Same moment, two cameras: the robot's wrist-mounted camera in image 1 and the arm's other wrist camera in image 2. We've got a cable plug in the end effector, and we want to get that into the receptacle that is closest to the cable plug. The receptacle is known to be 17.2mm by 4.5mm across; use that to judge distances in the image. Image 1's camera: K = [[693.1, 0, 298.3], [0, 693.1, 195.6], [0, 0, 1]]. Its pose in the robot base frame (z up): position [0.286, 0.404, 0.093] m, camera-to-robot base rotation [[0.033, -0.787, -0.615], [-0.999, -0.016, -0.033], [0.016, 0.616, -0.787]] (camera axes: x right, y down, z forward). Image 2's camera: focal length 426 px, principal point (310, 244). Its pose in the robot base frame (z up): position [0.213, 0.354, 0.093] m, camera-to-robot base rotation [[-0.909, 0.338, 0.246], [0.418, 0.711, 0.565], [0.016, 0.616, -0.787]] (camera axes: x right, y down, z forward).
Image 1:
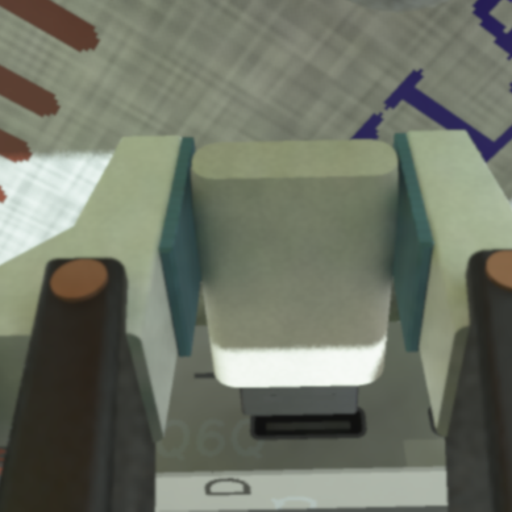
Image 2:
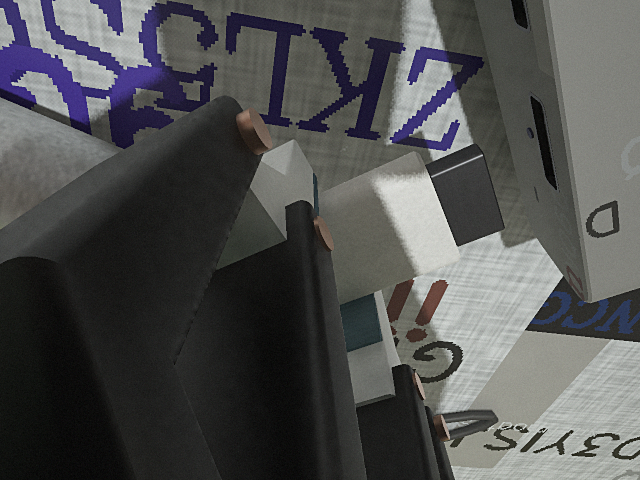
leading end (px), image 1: (299, 403)
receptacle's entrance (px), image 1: (308, 422)
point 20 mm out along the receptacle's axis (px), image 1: (307, 340)
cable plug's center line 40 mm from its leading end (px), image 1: (295, 185)
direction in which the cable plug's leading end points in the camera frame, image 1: [0.01, 0.79, 0.62]
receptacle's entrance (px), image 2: (544, 145)
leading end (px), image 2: (491, 187)
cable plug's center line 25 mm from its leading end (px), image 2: (353, 243)
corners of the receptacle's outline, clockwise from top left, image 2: (529, 94), (542, 104), (558, 192), (546, 179)
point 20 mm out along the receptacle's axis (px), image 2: (427, 193)
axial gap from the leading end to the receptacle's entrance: 10.3 mm
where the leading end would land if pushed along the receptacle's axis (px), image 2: (555, 161)
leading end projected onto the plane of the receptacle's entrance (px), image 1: (300, 443)
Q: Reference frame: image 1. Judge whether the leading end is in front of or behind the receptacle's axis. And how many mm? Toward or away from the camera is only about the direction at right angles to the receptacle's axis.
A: in front, 3.6 mm
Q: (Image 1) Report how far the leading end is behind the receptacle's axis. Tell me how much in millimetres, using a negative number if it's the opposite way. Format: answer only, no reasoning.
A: -3.6
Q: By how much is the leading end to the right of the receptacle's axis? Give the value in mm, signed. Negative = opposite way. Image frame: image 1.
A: -1.3
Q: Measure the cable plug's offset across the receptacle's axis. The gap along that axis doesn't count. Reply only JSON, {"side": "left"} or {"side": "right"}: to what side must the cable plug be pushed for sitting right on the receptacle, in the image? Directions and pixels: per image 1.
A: {"side": "right"}
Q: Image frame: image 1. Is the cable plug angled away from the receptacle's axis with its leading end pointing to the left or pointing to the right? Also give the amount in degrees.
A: 0°
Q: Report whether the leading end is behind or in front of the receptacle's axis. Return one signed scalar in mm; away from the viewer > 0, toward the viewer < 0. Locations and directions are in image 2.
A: -2.1
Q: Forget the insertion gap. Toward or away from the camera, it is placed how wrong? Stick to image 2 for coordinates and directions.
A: Too much toward the camera
